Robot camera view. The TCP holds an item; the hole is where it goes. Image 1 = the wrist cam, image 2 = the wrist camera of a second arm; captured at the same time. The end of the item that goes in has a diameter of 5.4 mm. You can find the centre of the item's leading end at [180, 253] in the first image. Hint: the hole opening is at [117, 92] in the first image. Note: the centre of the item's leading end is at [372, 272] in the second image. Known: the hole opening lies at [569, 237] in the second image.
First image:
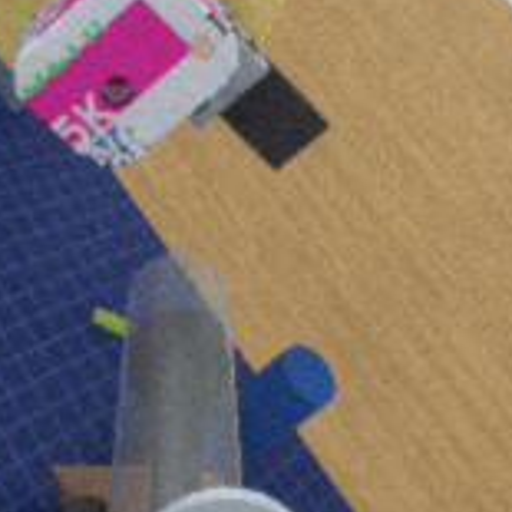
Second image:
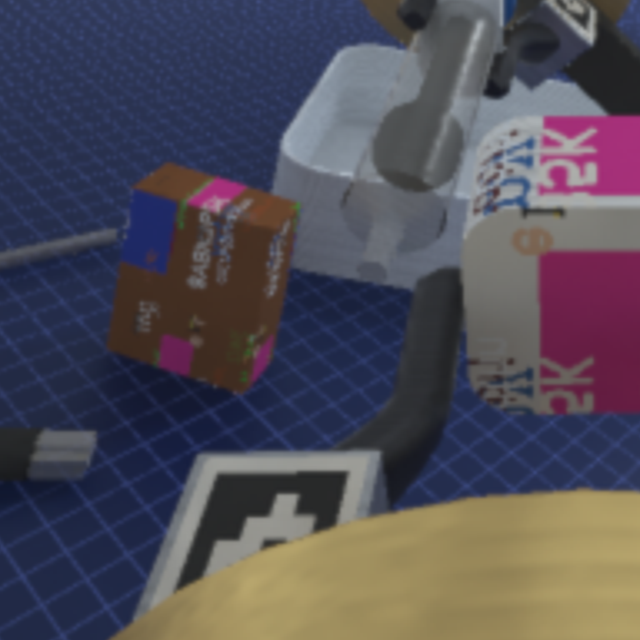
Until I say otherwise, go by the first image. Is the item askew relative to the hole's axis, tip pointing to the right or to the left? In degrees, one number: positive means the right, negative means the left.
4
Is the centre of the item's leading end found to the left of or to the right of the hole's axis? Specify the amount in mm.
Right, 9 mm
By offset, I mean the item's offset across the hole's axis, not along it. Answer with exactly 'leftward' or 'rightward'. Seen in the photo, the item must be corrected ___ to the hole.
leftward
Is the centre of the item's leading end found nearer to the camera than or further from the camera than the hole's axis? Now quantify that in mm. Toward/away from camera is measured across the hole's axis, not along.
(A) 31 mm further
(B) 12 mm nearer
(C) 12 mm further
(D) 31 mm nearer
A
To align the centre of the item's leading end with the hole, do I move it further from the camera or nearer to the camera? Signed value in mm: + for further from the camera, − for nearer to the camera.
-31
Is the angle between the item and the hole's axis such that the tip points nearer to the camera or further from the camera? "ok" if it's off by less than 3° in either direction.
ok
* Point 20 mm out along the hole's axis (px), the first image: [117, 142]
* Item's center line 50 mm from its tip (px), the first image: [176, 449]
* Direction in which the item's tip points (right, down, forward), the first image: [-0.03, -0.42, 0.91]
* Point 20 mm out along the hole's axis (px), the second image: [572, 145]
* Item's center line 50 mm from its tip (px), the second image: [439, 87]
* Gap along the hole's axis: 6 mm
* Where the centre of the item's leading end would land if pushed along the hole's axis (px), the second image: [364, 303]
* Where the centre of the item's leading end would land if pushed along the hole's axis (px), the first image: [178, 236]
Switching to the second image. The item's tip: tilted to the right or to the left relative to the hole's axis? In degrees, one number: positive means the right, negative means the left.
-4
